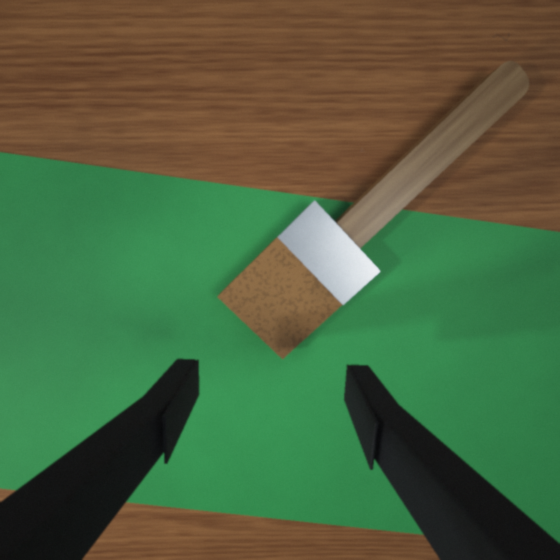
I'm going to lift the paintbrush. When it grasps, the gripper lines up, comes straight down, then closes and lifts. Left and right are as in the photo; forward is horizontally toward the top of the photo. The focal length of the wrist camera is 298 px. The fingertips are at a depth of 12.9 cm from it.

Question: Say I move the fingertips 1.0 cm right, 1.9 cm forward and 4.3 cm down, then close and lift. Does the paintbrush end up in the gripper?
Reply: No

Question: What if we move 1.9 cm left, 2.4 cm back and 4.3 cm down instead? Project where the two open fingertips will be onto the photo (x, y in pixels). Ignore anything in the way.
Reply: (188, 377) and (295, 380)

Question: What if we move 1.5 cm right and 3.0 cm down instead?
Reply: (242, 349) and (361, 353)
